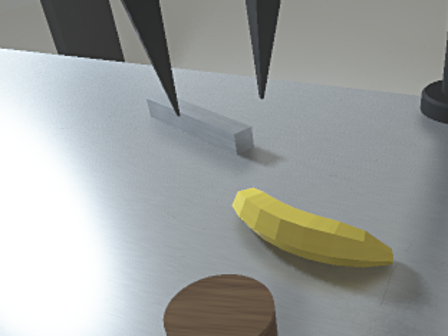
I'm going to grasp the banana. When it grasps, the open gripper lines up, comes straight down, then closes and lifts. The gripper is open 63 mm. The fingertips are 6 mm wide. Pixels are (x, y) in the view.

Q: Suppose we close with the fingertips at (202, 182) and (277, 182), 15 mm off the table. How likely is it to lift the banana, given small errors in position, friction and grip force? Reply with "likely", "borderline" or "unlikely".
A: unlikely
